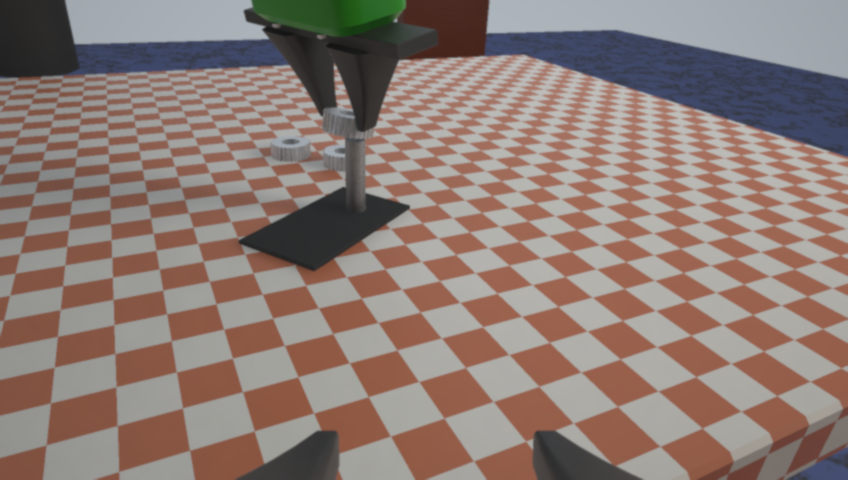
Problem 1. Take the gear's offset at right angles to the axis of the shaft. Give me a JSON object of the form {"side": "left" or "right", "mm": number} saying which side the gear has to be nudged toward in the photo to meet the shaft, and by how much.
{"side": "right", "mm": 4}
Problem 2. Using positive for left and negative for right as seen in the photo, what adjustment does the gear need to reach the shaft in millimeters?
-4 mm
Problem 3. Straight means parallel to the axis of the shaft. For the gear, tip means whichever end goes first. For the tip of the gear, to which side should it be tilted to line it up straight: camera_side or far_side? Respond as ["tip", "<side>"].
["tip", "far_side"]
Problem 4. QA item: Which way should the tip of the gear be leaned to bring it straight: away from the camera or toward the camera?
The tip should be leaned 5° away from the camera.
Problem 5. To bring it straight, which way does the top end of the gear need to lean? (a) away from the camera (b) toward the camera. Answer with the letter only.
b
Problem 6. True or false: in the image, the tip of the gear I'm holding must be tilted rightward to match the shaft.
True
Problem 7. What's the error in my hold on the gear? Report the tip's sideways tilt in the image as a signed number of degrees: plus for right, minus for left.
-8°
